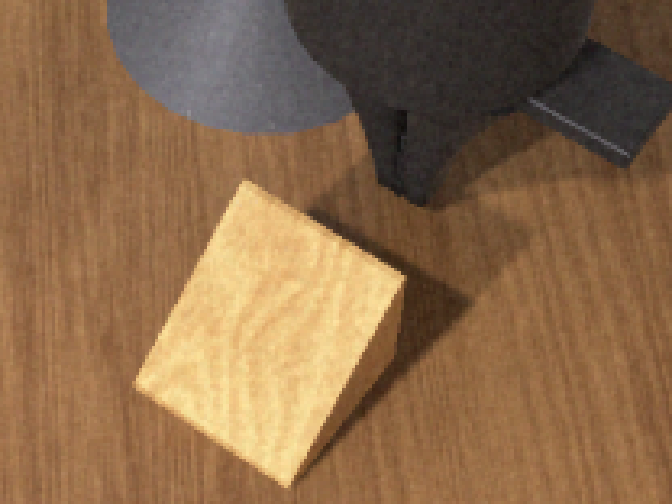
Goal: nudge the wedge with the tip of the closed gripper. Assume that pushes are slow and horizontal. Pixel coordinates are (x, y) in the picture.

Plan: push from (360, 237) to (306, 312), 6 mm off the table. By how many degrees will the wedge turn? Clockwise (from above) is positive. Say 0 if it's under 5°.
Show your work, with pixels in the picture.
In the picture, it goes mostly down.
The center of mass is at (282, 327). Projected to the push's height, it's at (281, 341).
The push's line passes through the center of mass.
Pushing down, through the center of mass, slides it with almost no turn.
Answer: 0
